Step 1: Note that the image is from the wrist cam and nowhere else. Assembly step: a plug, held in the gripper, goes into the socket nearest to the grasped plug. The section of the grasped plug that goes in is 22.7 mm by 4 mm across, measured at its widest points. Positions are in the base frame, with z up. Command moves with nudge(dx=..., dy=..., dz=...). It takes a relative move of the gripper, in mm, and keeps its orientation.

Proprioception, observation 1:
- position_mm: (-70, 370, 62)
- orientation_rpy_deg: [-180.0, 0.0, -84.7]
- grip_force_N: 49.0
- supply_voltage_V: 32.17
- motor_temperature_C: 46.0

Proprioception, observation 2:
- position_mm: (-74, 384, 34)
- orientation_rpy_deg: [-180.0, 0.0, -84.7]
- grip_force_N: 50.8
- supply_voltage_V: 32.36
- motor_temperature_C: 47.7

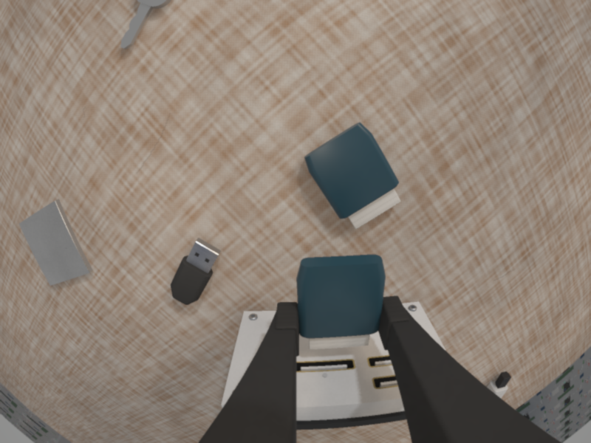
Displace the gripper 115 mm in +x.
nudge(dx=115, dy=0, dz=0)
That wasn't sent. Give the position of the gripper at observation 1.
(-70, 370, 62)
